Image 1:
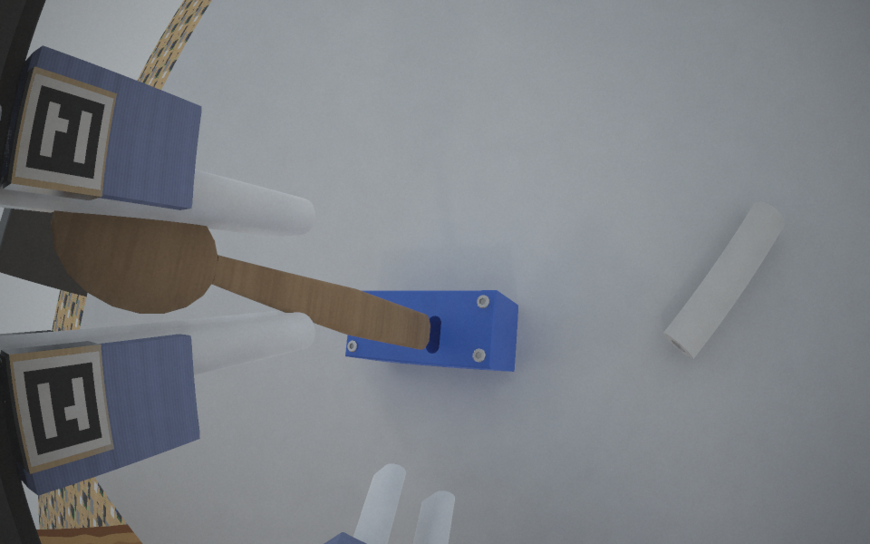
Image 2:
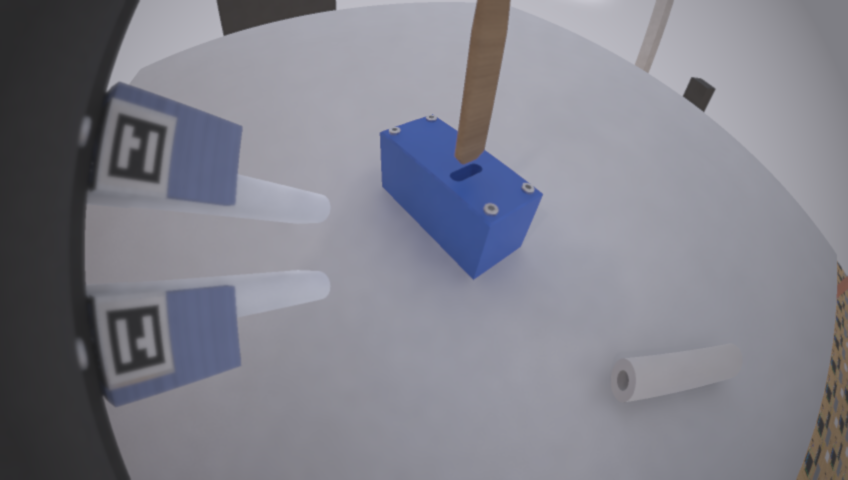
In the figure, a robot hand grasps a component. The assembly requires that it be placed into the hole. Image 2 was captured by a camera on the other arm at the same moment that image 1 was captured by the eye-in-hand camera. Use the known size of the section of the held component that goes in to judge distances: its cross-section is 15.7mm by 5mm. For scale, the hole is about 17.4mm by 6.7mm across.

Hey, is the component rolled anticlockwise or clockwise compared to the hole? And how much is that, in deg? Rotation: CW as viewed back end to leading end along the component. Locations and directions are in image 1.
0°

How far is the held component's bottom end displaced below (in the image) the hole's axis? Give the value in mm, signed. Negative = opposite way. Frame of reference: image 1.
0

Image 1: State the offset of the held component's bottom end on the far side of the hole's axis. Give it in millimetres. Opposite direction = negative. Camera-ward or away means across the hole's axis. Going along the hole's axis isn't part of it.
0

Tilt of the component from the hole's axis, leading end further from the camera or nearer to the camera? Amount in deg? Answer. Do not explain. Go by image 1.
0°
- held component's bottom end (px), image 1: [426, 332]
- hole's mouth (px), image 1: [433, 334]
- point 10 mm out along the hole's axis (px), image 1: [423, 331]
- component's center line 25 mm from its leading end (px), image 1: [398, 325]
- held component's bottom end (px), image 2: [468, 159]
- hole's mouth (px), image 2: [466, 172]
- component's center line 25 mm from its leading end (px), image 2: [477, 108]
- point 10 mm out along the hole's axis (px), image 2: [469, 153]
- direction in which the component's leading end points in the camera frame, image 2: [-0.05, 0.62, 0.79]
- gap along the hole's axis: 7 mm
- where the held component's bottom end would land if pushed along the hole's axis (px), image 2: [466, 172]
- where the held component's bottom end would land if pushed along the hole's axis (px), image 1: [433, 334]
